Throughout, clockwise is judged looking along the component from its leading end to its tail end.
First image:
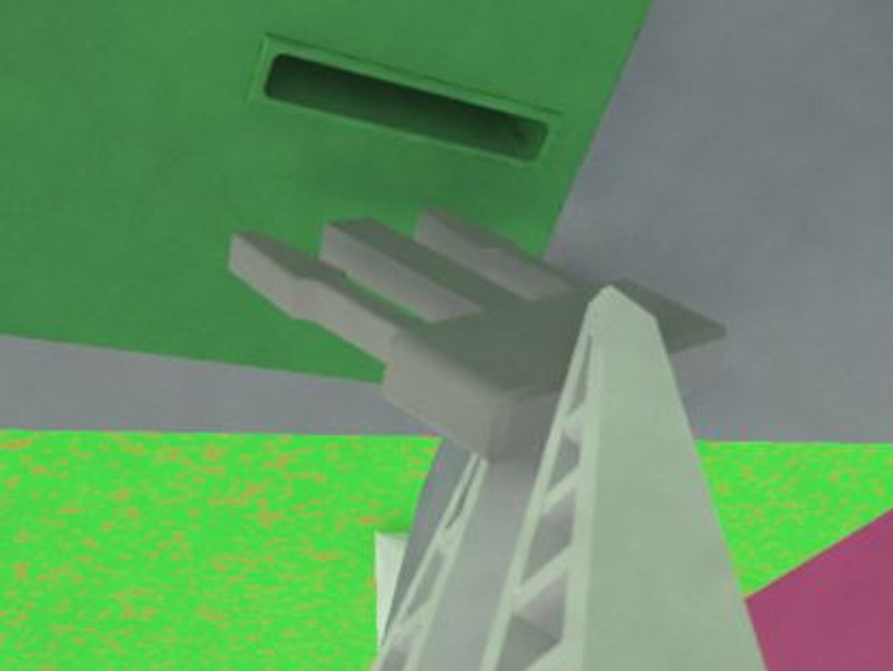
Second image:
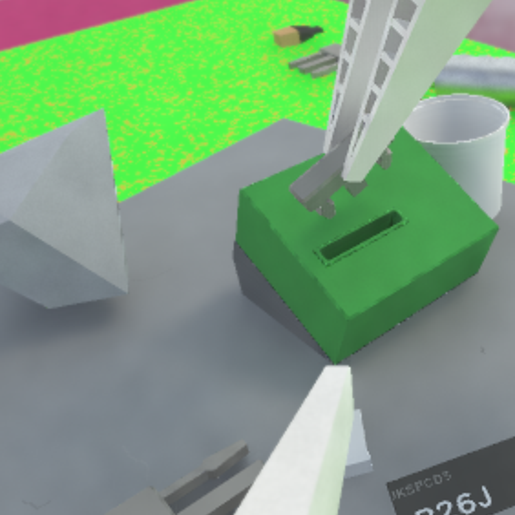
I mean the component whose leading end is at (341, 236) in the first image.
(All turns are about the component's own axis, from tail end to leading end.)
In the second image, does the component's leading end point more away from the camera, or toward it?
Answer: Away
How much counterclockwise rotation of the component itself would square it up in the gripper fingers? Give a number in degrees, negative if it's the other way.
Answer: 8
